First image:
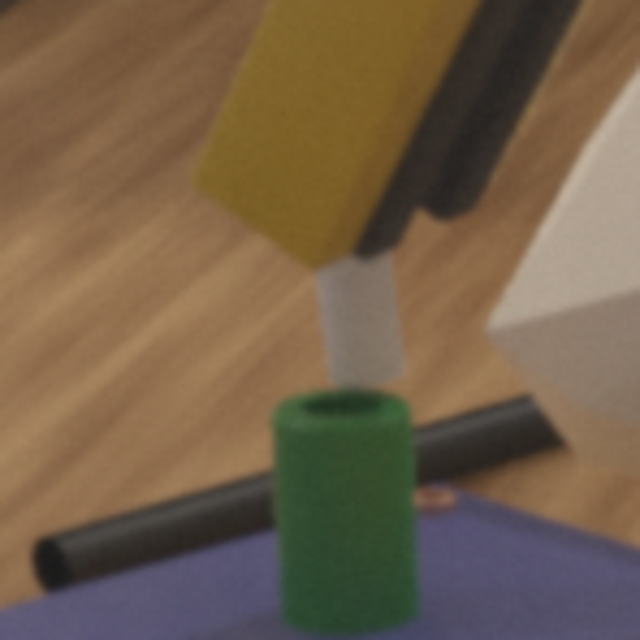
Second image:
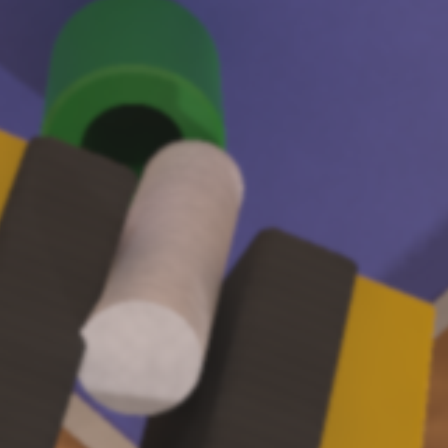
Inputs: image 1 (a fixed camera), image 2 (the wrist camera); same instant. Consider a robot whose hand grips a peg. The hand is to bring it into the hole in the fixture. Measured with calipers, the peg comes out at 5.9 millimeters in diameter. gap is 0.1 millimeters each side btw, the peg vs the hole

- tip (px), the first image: [367, 373]
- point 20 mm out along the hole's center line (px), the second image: [129, 275]
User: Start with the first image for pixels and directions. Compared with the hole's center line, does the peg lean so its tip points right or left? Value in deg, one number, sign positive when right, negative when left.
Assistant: +4
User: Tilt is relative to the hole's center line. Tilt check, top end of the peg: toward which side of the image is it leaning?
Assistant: Left
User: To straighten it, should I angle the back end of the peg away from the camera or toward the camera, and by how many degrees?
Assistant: Away from the camera, 5 degrees
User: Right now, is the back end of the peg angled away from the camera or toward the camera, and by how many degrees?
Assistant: Toward the camera, 5 degrees
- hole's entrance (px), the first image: [340, 405]
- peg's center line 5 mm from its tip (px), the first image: [359, 313]
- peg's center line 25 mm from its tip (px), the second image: [148, 325]
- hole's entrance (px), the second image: [133, 151]
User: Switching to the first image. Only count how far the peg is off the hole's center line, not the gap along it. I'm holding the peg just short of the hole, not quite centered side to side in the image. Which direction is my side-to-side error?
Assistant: Rightward.
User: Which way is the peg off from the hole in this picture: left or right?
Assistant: right
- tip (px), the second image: [192, 187]
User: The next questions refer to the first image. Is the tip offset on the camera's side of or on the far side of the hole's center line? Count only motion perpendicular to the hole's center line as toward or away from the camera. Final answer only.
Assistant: far side
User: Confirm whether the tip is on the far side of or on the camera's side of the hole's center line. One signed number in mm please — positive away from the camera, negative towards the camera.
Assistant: +3
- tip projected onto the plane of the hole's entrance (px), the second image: [192, 179]
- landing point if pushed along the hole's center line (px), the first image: [367, 392]
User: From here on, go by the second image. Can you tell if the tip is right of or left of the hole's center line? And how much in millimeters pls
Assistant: right, 3 mm
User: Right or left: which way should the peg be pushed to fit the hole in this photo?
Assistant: It should be pushed to the left.
